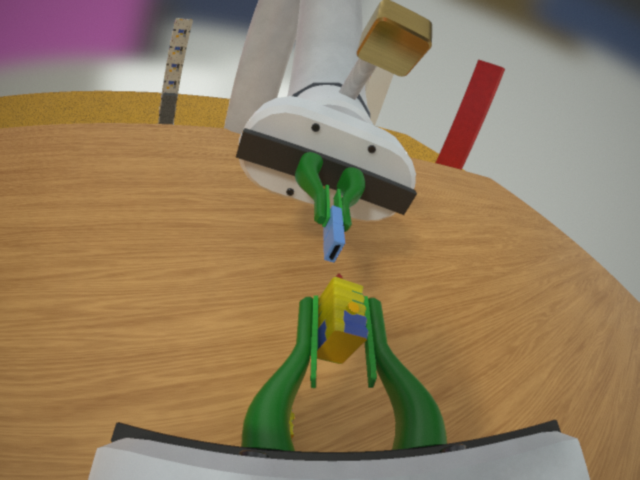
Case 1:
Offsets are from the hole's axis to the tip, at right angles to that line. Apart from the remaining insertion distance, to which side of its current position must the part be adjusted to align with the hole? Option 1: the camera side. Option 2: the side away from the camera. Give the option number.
1
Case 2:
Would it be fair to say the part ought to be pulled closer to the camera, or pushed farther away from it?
pulled
